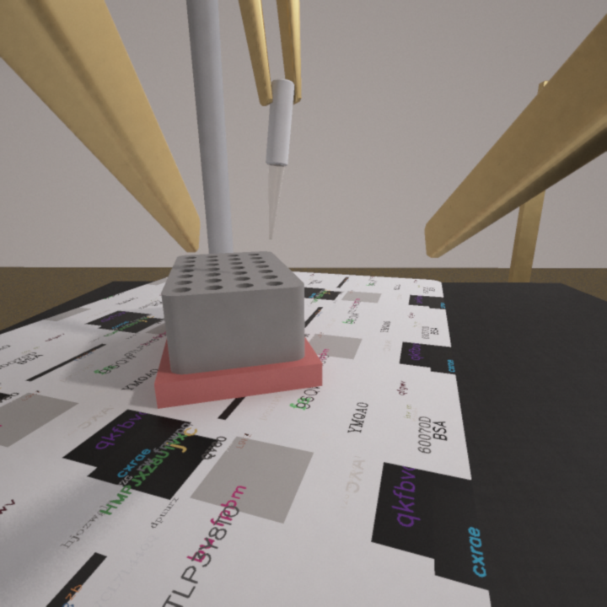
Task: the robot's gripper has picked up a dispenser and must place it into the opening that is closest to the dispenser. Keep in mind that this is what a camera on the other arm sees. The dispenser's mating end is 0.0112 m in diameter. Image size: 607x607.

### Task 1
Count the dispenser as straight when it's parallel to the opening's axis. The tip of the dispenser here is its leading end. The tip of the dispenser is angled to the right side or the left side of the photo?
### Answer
It is angled to the left side.
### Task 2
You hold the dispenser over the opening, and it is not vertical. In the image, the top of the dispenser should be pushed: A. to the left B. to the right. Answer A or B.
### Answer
A
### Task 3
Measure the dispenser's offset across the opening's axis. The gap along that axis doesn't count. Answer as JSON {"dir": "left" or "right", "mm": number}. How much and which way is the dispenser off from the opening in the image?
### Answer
{"dir": "right", "mm": 2}
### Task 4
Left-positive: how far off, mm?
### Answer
-2 mm
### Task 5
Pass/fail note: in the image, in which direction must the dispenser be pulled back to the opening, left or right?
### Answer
Left
